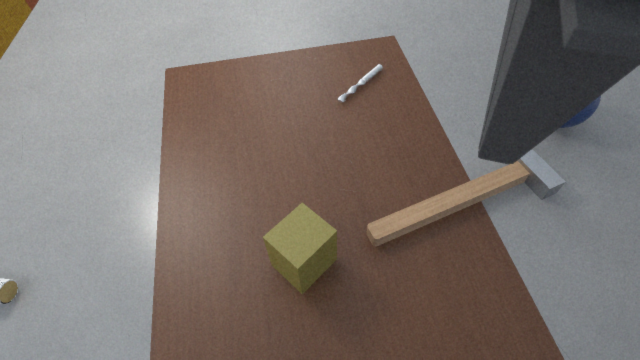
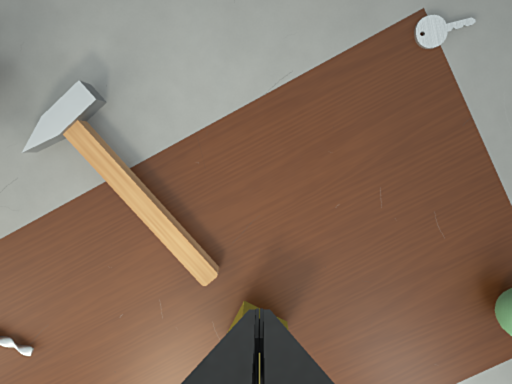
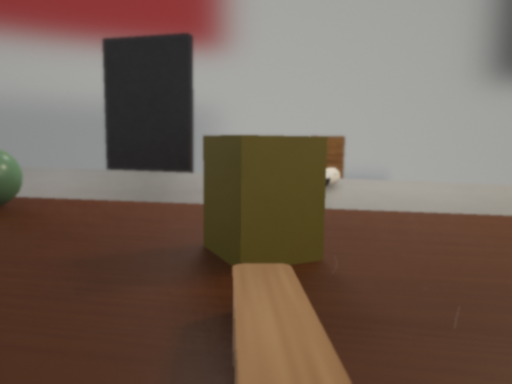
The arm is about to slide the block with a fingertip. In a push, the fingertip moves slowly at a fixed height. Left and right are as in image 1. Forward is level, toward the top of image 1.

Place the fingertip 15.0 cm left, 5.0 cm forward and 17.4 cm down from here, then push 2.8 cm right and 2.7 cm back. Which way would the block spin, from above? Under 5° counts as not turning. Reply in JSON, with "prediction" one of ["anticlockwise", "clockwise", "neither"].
{"prediction": "anticlockwise"}
